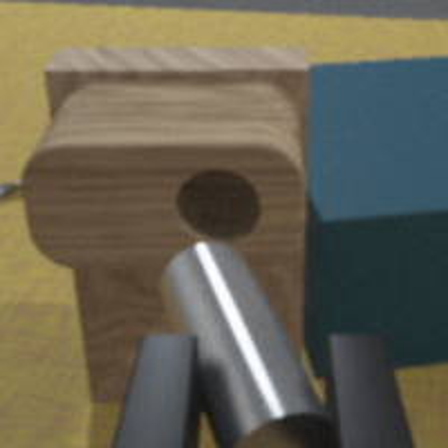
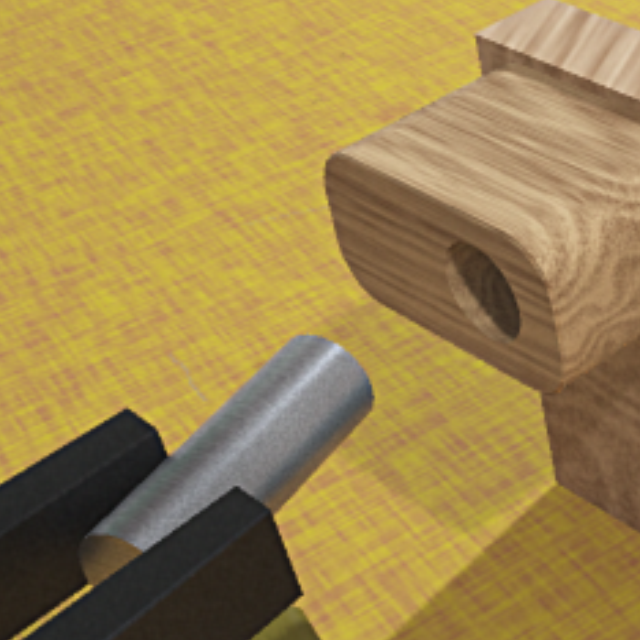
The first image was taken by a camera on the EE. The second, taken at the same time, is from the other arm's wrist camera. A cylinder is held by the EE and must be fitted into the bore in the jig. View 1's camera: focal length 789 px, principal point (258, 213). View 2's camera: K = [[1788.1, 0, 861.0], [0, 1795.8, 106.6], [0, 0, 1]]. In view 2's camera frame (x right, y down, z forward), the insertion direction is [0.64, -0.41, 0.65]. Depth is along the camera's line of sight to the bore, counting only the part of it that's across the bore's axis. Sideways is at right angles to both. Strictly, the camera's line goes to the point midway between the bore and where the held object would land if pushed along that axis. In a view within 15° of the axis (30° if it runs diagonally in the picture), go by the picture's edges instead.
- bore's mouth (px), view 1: (218, 208)
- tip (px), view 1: (204, 281)
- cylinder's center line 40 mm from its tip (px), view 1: (267, 420)
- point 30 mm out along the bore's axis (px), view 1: (210, 279)
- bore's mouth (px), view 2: (482, 292)
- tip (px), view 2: (327, 378)
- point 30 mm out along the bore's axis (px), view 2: (343, 378)
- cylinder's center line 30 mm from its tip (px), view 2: (210, 498)
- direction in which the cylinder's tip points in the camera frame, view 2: [0.37, -0.49, 0.79]
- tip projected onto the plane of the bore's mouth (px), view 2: (477, 286)
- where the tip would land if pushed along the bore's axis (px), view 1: (213, 204)
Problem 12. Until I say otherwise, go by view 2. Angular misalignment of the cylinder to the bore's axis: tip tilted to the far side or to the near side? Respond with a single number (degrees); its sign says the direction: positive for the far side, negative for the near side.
14
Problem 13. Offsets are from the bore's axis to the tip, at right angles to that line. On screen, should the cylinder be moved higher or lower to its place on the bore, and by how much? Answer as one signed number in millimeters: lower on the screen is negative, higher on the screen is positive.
-1.5 mm
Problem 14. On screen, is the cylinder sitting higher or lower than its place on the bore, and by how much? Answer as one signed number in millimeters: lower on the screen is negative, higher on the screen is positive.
+1.5 mm
